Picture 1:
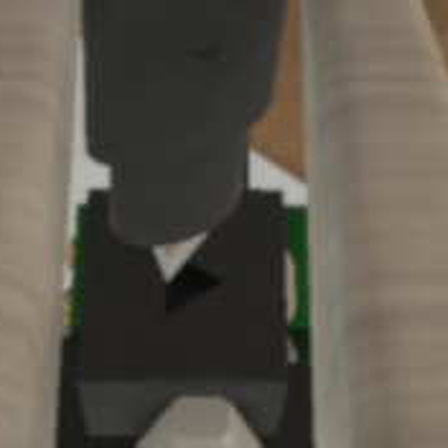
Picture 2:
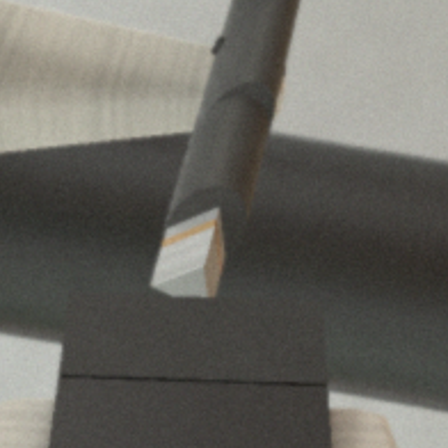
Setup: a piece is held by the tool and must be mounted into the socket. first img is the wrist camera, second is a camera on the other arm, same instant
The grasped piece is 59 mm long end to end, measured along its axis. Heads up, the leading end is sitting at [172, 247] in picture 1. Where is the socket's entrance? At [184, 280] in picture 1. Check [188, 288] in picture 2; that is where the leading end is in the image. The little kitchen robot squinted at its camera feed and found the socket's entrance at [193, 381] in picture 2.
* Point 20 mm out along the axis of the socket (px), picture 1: [185, 208]
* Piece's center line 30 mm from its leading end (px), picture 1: [185, 54]
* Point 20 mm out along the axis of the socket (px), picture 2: [199, 219]
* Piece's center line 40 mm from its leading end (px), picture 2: [256, 32]
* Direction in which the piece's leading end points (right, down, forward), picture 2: [-0.16, 0.75, -0.64]
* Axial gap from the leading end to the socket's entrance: 12 mm
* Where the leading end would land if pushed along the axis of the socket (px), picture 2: [184, 390]
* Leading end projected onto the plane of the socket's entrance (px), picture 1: [173, 288]

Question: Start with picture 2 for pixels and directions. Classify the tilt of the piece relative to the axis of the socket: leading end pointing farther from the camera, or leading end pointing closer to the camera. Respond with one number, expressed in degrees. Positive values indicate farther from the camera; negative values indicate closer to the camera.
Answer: 1.9

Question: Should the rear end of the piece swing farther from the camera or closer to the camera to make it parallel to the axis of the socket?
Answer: Farther

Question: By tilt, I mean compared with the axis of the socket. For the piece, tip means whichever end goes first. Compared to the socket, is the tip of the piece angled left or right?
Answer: Left.

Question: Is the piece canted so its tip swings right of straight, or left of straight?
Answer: Left

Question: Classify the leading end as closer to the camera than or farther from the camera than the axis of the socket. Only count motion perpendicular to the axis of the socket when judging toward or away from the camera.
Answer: Farther

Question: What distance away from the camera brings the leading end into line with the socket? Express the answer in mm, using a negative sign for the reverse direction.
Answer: -1

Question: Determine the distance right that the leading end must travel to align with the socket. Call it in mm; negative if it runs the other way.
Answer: 1

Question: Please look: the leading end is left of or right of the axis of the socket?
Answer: Left

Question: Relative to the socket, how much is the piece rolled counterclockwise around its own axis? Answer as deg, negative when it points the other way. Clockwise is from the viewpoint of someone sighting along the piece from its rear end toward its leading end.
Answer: 23.0

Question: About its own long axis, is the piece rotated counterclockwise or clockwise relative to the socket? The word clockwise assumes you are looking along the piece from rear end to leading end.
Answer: Counterclockwise

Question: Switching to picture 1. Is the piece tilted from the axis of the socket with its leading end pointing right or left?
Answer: Left
